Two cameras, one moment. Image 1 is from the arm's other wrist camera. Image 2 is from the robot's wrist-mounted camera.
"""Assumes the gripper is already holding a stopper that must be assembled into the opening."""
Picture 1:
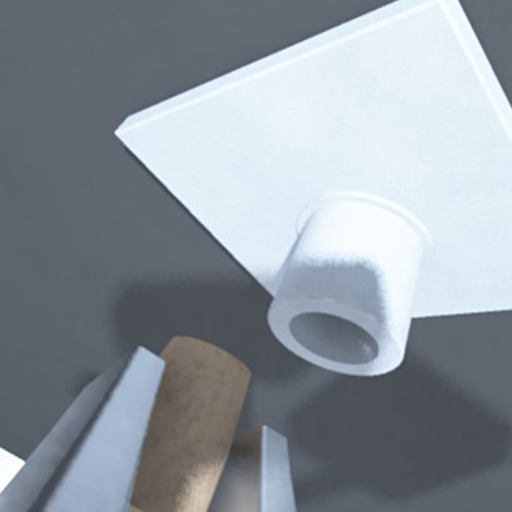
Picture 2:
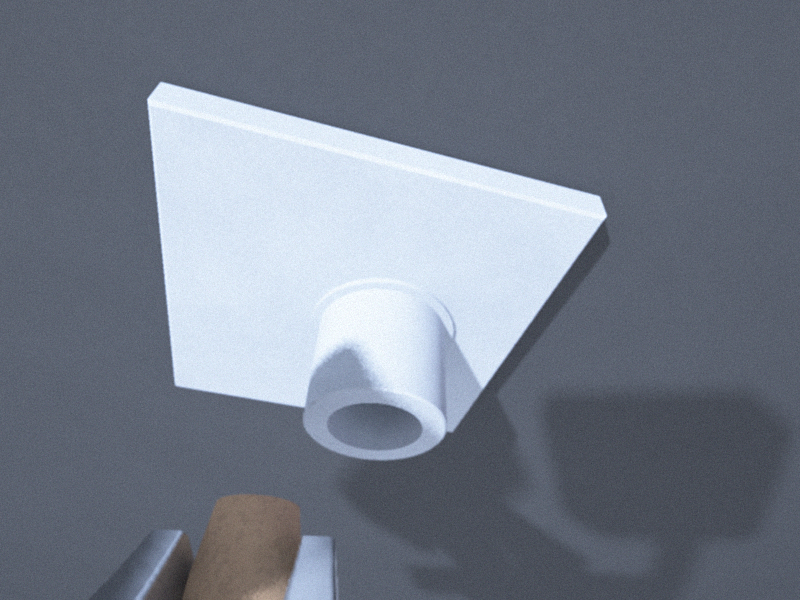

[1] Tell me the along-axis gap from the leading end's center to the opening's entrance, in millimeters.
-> 14.4 mm
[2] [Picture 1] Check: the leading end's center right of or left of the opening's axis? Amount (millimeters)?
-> left, 19.7 mm
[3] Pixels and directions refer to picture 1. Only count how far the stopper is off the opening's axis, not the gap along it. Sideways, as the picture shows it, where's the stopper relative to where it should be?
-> Too far left
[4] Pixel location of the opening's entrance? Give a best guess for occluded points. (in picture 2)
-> [374, 428]
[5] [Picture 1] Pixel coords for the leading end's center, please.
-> [211, 358]
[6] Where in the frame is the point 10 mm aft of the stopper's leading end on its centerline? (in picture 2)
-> [248, 567]
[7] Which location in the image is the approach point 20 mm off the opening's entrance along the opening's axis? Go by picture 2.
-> [366, 535]
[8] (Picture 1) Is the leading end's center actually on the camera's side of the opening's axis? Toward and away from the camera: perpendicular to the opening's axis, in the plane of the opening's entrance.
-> yes
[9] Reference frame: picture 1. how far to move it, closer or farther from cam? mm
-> farther, 6.1 mm
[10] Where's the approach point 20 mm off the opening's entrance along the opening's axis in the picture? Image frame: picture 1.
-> [300, 445]
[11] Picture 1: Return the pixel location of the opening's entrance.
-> [333, 339]
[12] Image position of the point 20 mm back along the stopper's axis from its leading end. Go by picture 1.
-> [146, 487]
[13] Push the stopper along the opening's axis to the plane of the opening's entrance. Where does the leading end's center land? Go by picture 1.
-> [244, 287]
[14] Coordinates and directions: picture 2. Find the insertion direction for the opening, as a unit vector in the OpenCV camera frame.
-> [0.04, -0.74, 0.68]
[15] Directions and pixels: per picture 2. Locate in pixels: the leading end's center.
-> [258, 506]
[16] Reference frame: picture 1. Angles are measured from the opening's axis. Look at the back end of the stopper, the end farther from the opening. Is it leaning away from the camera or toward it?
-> Away
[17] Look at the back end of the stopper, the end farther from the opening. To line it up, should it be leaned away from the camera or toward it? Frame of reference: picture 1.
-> Toward it
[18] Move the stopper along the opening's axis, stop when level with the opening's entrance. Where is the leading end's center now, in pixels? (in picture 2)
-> [274, 434]
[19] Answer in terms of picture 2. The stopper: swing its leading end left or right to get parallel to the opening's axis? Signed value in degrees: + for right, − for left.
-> +2
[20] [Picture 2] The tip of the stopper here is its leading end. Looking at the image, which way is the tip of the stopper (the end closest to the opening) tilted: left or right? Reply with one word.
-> left
